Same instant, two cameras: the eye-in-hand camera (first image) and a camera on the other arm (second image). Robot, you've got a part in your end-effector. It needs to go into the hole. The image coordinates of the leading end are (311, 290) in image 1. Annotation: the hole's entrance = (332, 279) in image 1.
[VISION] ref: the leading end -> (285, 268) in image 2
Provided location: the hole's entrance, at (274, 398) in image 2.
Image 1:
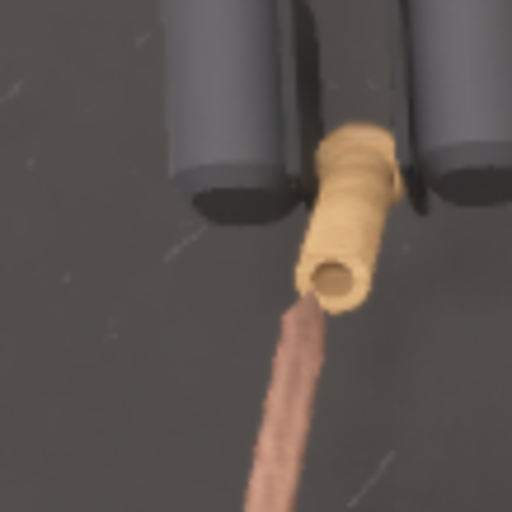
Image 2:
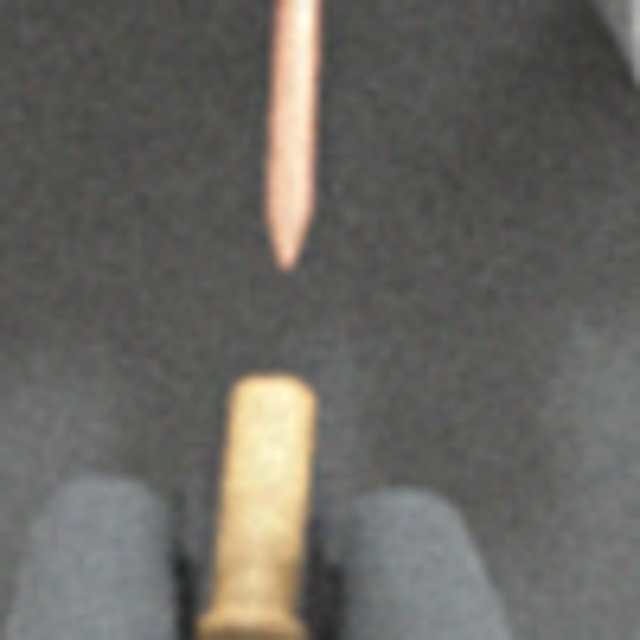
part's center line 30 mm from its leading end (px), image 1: (273, 488)
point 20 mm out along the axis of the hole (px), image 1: (301, 394)
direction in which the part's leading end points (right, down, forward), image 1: [0.00, -0.51, 0.86]
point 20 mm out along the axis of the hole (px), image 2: (292, 206)
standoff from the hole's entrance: 10.4 mm
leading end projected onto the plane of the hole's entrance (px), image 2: (275, 372)
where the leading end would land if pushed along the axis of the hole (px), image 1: (327, 235)
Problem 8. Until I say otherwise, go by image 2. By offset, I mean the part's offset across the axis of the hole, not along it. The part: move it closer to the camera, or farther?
Farther
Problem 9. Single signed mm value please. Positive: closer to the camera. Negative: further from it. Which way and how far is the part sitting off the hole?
4.7
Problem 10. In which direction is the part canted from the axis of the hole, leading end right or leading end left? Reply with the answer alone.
right
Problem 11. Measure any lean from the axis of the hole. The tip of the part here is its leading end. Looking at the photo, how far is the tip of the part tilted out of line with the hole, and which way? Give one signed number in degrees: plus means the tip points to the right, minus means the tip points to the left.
2°
